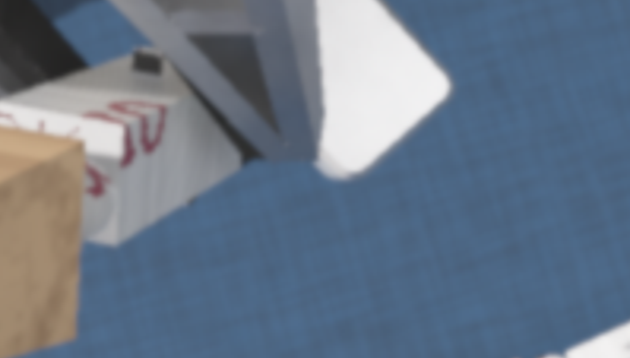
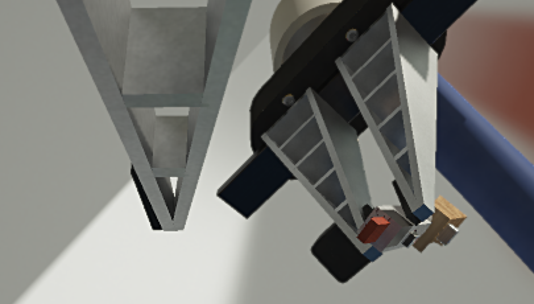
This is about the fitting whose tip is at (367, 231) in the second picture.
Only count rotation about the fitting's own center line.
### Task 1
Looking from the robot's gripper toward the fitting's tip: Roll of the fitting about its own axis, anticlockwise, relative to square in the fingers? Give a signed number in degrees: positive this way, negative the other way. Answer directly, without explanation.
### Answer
-11
